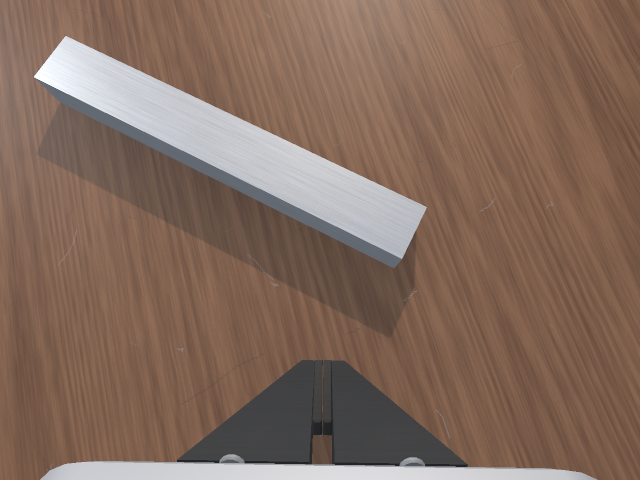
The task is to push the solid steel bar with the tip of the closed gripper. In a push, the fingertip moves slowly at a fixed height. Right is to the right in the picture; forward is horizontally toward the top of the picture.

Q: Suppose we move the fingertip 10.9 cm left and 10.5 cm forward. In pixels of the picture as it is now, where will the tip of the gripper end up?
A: [33, 77]

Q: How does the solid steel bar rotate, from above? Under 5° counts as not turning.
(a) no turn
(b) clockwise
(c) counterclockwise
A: a

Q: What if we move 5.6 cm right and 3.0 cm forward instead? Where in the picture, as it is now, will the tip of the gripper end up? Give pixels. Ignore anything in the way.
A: [491, 273]
